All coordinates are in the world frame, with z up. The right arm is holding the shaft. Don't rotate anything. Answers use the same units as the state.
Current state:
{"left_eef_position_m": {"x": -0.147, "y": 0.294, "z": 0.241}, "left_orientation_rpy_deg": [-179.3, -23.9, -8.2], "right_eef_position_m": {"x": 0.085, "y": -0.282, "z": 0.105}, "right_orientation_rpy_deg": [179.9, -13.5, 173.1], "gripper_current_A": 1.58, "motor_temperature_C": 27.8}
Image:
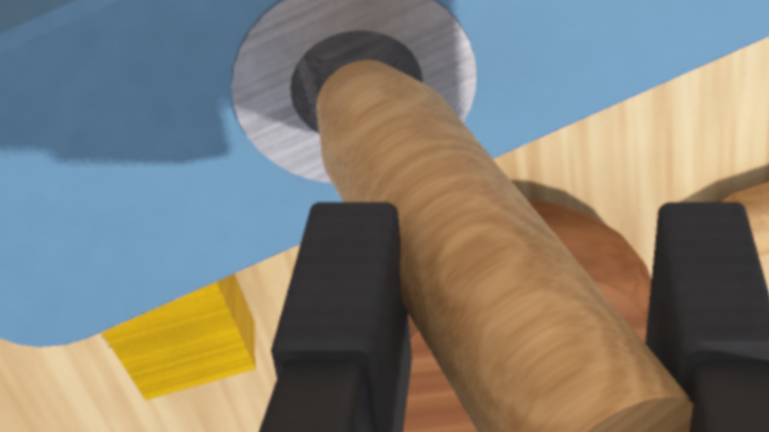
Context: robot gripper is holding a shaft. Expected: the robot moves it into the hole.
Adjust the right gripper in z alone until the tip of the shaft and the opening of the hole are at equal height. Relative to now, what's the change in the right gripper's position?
{"x": 0.000, "y": 0.000, "z": -0.003}
